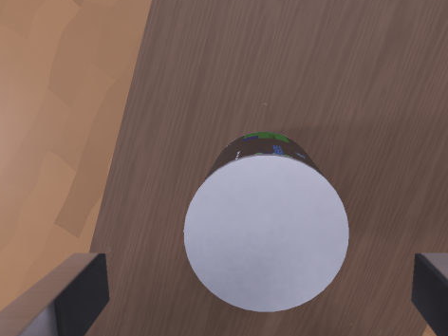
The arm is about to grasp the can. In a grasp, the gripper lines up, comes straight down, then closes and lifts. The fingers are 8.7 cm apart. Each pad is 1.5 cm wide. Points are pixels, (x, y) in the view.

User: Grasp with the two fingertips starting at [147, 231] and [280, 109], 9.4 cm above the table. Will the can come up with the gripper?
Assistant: No.
